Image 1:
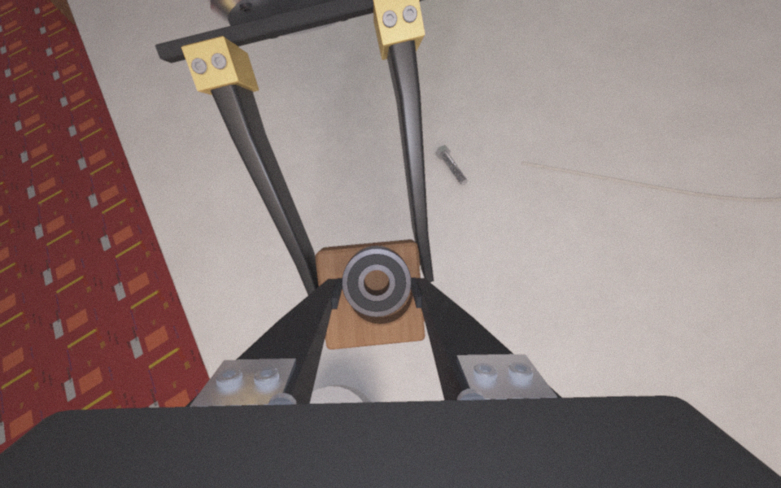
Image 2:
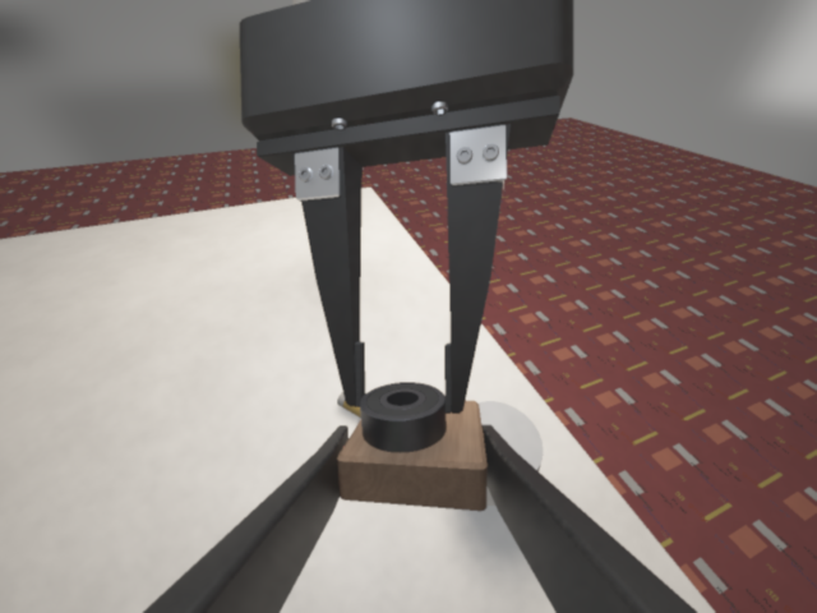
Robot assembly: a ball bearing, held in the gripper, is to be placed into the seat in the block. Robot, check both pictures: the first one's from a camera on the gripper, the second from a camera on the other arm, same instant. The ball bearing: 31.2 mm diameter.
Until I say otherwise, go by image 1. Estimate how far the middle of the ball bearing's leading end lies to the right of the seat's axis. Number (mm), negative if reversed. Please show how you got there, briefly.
Leading end at (376, 278), seat at (380, 293)
Gap along the axis ≈ 3.7 mm
Pushed straight in, it lands at (376, 276)
Its miss has a component of 3.9 px to the left
Scale that way ≈ 2.03 px/mm
Offset = 3.9 / 2.03 = 1.9 mm
So: -1.9

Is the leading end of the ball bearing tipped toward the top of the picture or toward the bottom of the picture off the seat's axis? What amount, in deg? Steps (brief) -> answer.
Leading end at (376, 278)
10 mm back along its center line: (376, 282)
If it were straight, that would be at (376, 283)
The difference has a component of 0.7 px toward the top of the picture
At about 2.16 px/mm, that's 0.7 / 2.16 = 0.3 mm
Its tail end leans asin(0.3 / 10) = 2° that way, so its leading end points toward the bottom of the picture
So: down, 2°

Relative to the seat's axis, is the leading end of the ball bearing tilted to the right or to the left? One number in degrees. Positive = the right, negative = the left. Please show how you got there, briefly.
Leading end at (376, 278)
10 mm back along its center line: (376, 282)
If it were straight, that would be at (376, 283)
The difference has a component of 0.2 px to the right
At about 2.21 px/mm, that's 0.2 / 2.21 = 0.1 mm
Its tail end leans asin(0.1 / 10) = 1° that way, so its leading end points to the left
So: -1

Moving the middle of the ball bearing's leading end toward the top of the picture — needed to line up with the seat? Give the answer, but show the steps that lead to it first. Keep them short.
Leading end at (376, 278), seat at (380, 293)
Gap along the axis ≈ 3.7 mm
Pushed straight in, it lands at (376, 276)
Its miss has a component of 17.3 px toward the top of the picture
Scale that way ≈ 1.98 px/mm
Offset = 17.3 / 1.98 = 8.7 mm
So: no
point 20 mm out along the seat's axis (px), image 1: (380, 305)
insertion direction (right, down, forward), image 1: [-0.03, -0.13, 0.99]
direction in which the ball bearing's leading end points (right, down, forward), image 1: [-0.04, -0.10, 0.99]
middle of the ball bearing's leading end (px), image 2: (404, 427)
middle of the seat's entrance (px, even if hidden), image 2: (405, 425)
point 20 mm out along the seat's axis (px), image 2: (403, 377)
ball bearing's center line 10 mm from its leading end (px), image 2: (402, 402)
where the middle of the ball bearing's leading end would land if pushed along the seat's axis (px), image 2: (404, 437)
